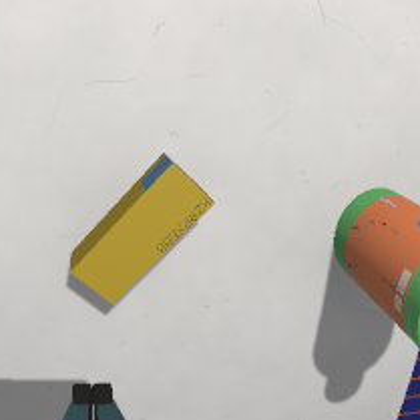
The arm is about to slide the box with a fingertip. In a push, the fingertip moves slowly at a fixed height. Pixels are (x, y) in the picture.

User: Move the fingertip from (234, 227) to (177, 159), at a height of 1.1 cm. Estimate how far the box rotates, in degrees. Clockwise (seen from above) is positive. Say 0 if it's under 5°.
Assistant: -34
